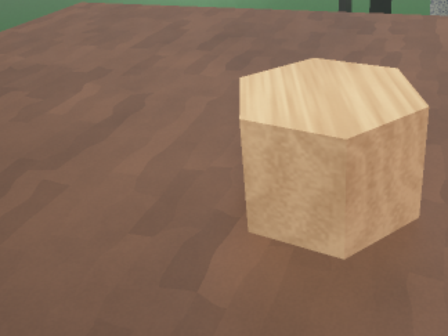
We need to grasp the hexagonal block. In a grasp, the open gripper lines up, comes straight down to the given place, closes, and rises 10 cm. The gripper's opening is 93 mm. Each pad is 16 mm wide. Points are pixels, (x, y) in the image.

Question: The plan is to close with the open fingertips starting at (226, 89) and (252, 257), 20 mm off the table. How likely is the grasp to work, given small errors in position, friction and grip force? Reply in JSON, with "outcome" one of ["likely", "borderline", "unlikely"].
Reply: {"outcome": "borderline"}
